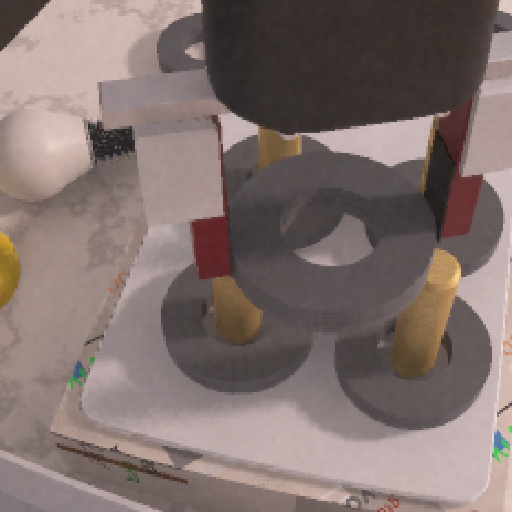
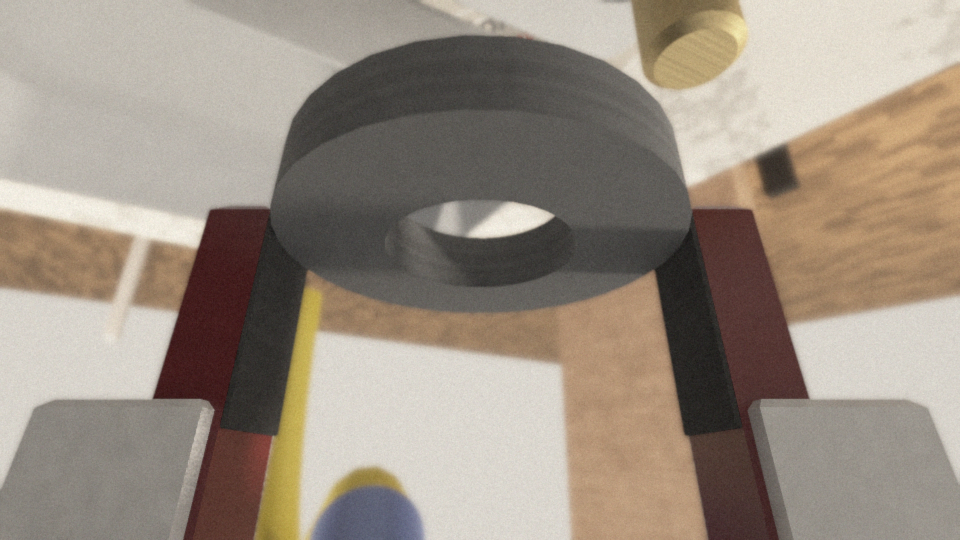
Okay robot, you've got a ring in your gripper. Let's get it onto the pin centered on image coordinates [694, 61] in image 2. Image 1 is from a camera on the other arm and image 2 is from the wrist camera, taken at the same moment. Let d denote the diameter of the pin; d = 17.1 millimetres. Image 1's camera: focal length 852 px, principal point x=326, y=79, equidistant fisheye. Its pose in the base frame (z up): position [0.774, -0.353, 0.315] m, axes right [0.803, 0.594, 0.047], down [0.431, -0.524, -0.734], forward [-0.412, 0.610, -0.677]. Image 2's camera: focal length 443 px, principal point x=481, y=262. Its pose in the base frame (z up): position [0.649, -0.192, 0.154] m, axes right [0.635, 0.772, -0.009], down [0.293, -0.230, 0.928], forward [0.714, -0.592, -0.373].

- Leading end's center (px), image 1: x=329, y=248
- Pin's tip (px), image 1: x=435, y=266
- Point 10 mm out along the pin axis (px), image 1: x=440, y=248
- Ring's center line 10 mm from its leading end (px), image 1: x=331, y=225
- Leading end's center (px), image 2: x=481, y=195
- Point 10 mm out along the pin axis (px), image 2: x=704, y=107
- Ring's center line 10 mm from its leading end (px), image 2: x=481, y=251
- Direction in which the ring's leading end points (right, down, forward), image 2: [0.00, -0.91, 0.42]
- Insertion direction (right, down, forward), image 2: [0.01, -0.93, 0.37]
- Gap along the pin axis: 25 mm
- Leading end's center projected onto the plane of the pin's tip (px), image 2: x=482, y=73
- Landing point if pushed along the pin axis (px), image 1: x=325, y=296
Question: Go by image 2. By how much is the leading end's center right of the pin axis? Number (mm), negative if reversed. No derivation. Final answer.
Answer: -37
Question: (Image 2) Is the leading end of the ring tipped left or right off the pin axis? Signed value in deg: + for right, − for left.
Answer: -1
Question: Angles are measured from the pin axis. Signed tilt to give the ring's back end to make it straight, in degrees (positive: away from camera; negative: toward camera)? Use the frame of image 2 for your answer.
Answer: +3°
